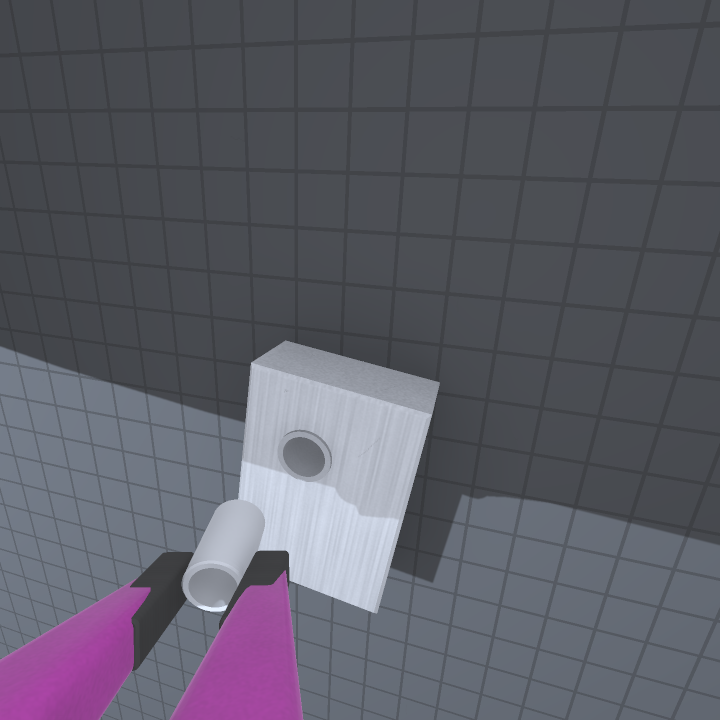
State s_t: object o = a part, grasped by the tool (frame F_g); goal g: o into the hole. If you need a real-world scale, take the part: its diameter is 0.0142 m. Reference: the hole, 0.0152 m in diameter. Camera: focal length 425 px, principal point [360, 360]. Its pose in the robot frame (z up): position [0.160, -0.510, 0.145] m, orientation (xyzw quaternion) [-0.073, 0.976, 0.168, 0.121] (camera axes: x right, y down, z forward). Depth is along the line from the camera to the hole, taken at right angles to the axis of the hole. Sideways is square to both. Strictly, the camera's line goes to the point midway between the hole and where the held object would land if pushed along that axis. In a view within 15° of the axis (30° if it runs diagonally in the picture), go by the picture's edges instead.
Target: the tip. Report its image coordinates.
[239, 521]
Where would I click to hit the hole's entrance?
[303, 457]
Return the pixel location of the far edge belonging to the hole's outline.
[292, 471]
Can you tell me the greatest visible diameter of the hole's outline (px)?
45 px
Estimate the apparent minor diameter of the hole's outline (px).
36 px
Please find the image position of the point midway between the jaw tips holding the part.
[225, 569]
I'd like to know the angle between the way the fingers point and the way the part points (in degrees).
17.4°
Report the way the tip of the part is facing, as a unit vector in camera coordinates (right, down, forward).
[-0.02, -0.29, 0.96]
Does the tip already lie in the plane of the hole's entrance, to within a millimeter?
no
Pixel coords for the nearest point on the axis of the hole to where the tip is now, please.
[258, 519]
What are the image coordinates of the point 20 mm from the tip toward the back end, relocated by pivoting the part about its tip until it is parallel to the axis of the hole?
[193, 579]
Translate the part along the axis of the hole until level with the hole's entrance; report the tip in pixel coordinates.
[287, 460]
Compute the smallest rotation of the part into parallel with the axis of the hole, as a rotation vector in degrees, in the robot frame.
[-4, 16, 0]
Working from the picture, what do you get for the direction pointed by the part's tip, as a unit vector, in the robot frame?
[0.27, 0.06, -0.96]
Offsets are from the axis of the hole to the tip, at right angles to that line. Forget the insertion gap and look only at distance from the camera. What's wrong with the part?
Too far from the camera.
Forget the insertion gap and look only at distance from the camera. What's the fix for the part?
Move it toward the camera.
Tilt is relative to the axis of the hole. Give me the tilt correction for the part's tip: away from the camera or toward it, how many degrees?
Toward the camera, 10.8°
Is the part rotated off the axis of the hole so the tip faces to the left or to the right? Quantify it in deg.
left, 12.0°
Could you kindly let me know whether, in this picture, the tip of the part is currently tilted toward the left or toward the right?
The tip is tilted toward the left.
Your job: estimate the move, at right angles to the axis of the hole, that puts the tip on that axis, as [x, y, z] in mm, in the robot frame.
[-5.7, -2.7, 0.0]
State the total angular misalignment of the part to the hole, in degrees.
16.1°
